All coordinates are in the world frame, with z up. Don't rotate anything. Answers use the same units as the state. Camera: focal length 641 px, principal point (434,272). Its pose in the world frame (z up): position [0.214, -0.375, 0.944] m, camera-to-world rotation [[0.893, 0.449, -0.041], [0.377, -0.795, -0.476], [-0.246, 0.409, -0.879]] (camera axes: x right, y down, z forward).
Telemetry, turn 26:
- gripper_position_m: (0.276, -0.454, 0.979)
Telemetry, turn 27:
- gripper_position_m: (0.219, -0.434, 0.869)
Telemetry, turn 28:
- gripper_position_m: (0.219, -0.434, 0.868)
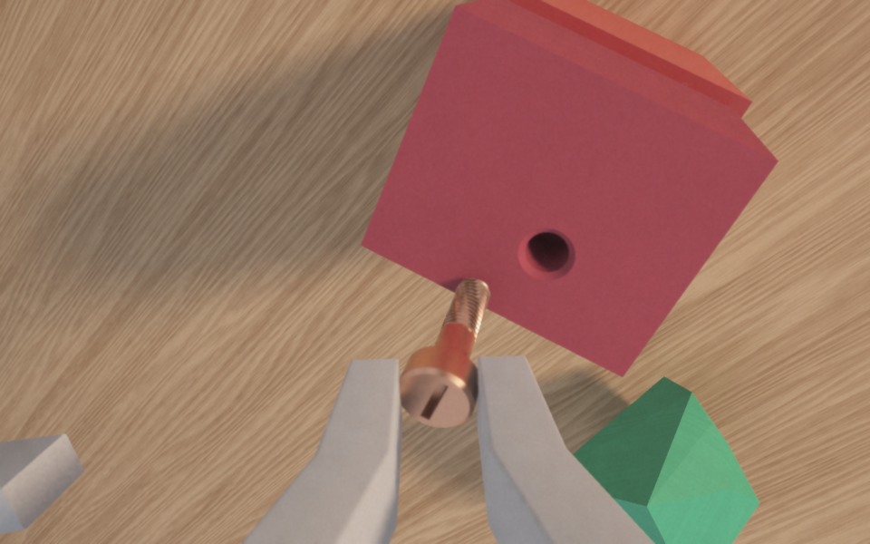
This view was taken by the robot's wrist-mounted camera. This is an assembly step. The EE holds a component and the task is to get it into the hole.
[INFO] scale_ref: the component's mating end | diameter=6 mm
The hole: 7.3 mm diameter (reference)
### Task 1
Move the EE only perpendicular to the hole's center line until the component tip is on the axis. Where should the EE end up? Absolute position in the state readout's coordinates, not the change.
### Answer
(0.227, -0.422, 0.868)
